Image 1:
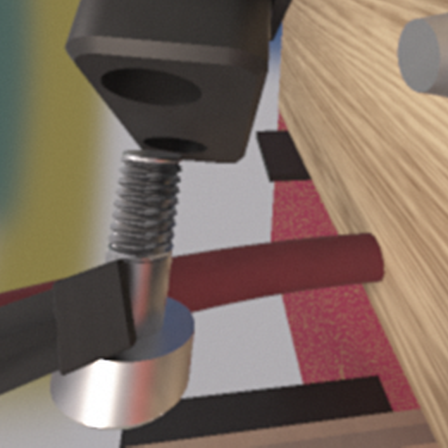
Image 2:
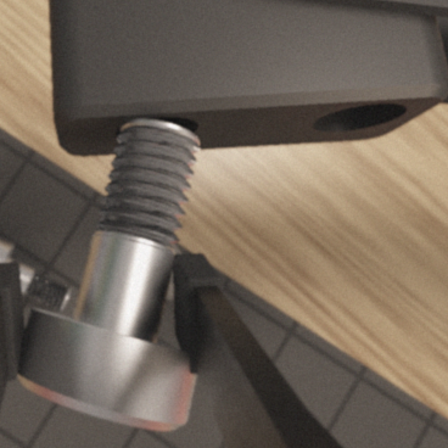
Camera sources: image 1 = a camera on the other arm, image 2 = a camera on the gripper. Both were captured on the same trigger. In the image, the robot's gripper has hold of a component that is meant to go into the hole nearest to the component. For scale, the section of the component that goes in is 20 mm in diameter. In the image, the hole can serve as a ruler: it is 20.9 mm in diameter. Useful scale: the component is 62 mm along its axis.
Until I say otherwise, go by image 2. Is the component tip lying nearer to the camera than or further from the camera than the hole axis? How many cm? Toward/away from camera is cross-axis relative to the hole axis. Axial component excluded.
nearer, 0.65 cm
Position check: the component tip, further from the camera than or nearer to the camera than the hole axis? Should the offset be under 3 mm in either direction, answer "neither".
nearer
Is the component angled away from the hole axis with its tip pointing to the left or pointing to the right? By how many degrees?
right, 17°
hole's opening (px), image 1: (175, 145)
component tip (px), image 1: (153, 153)
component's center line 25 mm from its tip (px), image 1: (141, 239)
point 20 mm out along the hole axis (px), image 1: (165, 214)
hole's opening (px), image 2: (156, 130)
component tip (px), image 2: (160, 134)
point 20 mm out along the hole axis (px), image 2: (163, 208)
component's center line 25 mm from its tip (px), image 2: (136, 234)
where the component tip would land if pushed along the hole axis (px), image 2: (159, 122)
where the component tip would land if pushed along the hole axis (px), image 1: (155, 143)
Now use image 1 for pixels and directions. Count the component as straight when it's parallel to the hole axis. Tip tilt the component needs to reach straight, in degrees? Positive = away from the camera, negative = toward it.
+17°
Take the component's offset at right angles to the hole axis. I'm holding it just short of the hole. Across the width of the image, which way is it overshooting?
To the left.
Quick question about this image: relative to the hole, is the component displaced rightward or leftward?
It's displaced leftward.
